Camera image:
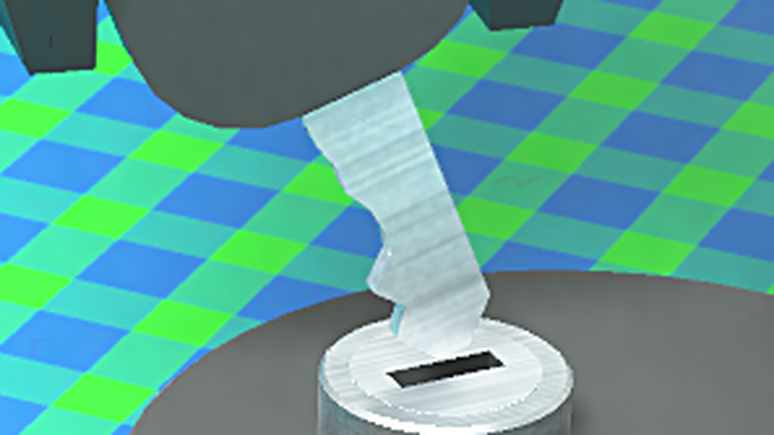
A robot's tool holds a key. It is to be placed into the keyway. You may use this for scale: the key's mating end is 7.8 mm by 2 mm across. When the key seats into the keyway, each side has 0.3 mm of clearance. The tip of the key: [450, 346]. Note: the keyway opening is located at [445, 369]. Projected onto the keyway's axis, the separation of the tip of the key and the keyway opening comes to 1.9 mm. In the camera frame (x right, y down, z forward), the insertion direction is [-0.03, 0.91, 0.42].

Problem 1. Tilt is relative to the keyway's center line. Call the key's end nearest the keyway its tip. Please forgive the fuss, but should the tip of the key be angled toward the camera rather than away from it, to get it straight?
Yes
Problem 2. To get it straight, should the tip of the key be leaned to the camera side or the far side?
Lean it 5° to the camera side.
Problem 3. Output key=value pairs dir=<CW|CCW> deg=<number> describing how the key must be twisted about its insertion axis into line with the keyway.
dir=CCW deg=11
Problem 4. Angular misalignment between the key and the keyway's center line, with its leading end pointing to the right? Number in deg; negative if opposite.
+21
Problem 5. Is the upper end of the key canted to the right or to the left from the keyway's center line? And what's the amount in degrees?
left, 21°
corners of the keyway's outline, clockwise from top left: [385, 373], [489, 351], [506, 366], [402, 388]
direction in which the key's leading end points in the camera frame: [0.33, 0.82, 0.47]
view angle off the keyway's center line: 62°
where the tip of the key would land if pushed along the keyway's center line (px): [449, 369]
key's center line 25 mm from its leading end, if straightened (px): [462, 26]
